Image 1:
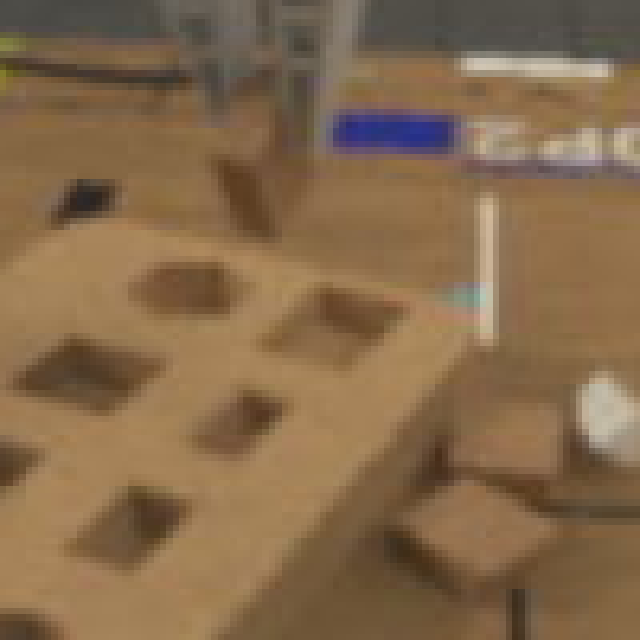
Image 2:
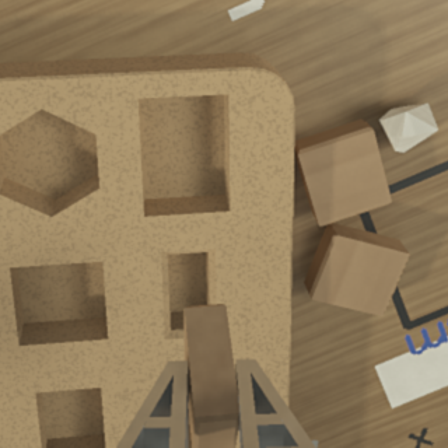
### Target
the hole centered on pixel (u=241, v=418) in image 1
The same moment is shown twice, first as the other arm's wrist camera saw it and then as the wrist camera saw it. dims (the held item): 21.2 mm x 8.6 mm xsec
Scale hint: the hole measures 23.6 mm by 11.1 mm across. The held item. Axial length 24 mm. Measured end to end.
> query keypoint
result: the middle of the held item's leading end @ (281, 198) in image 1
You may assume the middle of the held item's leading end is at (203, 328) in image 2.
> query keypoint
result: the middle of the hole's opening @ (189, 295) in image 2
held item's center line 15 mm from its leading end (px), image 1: (264, 146)
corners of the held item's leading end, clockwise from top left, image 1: (286, 156), (319, 162), (277, 241), (244, 234)
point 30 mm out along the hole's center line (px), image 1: (239, 279)
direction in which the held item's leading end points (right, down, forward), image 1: [0.17, 0.59, 0.79]
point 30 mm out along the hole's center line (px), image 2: (200, 364)
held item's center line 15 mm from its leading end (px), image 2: (211, 396)
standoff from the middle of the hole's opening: 40 mm
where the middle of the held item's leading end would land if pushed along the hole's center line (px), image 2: (189, 241)
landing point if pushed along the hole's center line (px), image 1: (281, 379)

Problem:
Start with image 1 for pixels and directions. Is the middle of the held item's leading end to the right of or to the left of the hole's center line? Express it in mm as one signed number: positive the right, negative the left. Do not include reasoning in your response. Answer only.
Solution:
8

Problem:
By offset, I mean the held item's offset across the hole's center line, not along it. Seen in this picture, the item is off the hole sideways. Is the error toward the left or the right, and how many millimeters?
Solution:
Toward the right, 8 mm

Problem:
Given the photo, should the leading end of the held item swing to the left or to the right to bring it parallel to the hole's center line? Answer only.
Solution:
left

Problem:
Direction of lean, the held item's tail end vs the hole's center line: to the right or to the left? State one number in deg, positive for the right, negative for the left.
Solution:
-12

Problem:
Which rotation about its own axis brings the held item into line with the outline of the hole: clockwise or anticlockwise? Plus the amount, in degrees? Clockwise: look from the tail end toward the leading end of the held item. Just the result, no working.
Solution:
0°

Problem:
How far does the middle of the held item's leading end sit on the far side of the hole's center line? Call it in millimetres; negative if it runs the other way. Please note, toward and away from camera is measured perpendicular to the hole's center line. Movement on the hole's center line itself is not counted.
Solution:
14

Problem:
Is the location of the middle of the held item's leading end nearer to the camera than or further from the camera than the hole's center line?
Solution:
further

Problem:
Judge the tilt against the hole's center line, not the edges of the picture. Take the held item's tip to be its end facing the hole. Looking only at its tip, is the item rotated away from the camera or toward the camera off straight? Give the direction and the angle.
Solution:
Away from the camera, 25°
